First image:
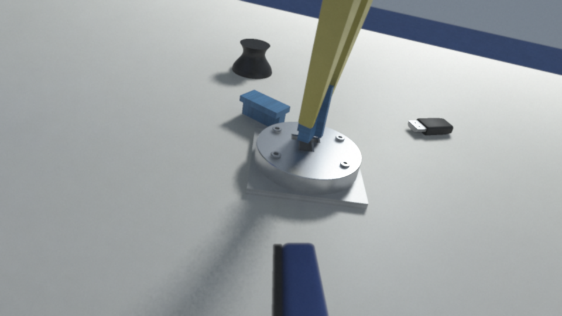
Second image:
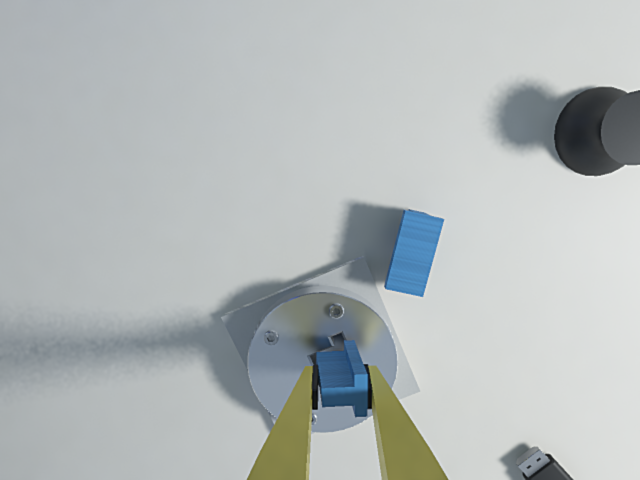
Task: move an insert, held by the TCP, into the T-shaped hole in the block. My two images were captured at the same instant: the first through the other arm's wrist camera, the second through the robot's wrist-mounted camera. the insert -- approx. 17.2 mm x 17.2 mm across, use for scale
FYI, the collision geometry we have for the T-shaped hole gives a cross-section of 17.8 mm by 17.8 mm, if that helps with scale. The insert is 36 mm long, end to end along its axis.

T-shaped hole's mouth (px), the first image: (306, 143)
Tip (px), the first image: (306, 136)
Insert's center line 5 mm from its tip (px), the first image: (308, 129)
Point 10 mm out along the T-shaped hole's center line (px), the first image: (308, 130)
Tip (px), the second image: (335, 359)
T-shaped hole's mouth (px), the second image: (330, 357)
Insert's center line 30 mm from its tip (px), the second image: (343, 389)
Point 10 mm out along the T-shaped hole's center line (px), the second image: (331, 366)
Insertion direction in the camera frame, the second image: [0.00, -0.20, 0.98]
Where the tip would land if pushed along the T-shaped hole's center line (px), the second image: (335, 355)
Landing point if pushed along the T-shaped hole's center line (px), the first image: (305, 141)

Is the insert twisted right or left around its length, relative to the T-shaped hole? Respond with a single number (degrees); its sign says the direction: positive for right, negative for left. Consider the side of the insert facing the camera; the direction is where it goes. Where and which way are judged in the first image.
-22

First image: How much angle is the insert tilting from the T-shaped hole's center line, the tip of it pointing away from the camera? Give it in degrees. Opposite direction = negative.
-4

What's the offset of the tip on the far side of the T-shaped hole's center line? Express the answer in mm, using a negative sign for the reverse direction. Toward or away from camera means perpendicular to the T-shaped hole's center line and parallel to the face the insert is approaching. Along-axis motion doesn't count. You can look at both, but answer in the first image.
2

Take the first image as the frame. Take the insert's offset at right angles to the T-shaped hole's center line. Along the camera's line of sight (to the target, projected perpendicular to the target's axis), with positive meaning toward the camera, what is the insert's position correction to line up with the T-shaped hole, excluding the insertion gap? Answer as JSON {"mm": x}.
{"mm": 2}
